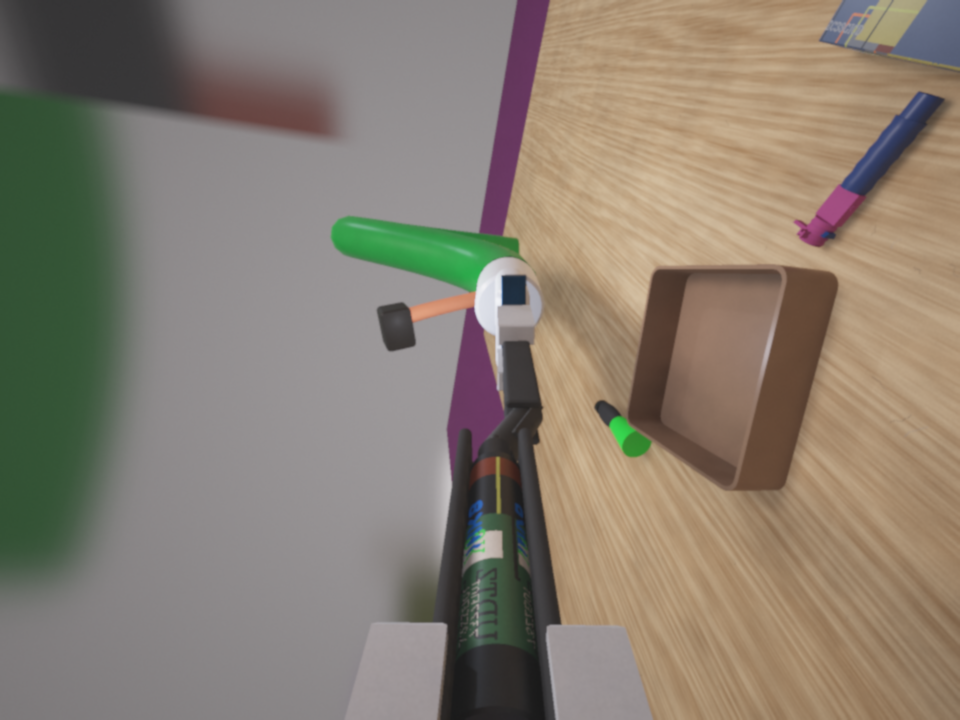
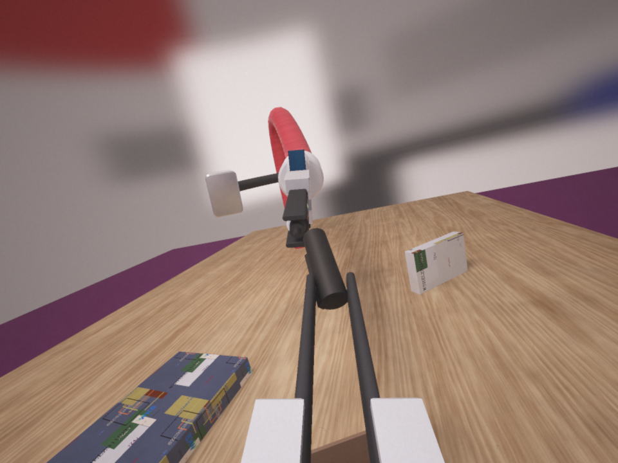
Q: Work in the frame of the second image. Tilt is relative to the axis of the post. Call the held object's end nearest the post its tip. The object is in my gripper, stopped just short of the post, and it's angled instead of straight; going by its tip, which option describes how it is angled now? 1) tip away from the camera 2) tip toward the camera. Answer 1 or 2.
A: 2
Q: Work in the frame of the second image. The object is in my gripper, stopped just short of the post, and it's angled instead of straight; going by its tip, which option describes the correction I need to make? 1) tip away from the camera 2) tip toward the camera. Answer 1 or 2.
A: 1
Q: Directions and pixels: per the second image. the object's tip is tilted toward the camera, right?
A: yes
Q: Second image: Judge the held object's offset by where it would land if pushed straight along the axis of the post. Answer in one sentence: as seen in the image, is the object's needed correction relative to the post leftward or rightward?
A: Its needed correction is leftward.
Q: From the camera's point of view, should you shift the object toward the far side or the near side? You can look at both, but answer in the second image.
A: The far side
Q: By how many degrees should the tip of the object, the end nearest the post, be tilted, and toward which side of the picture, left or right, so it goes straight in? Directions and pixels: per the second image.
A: 11° to the right
